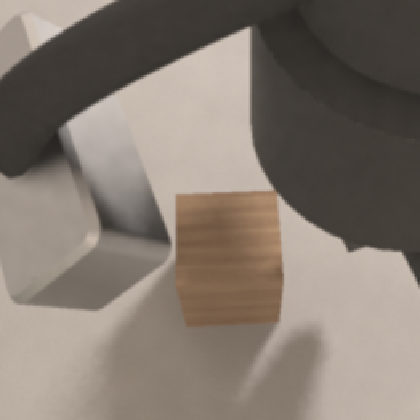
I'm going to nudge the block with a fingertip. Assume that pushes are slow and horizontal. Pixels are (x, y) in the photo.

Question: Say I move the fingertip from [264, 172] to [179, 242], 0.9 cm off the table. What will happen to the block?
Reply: It slides, and turns counterclockwise by about 25° (seen from above).
